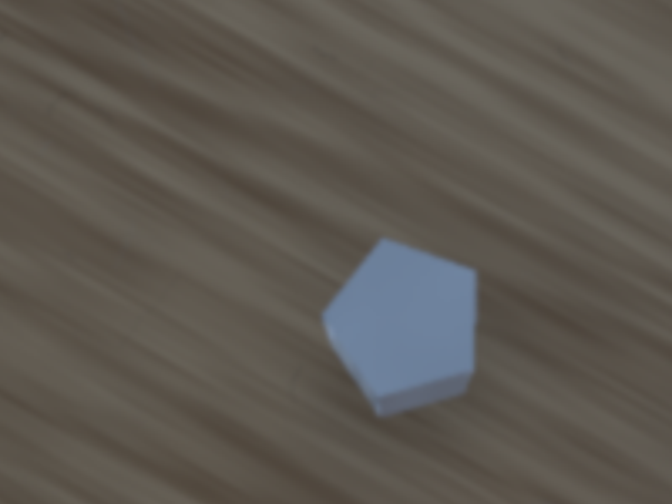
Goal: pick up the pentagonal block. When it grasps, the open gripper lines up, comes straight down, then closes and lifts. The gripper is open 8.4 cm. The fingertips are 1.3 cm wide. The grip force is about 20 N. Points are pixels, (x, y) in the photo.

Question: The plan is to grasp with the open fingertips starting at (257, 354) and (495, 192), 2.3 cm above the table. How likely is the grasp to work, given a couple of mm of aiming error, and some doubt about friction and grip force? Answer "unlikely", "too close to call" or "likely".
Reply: too close to call
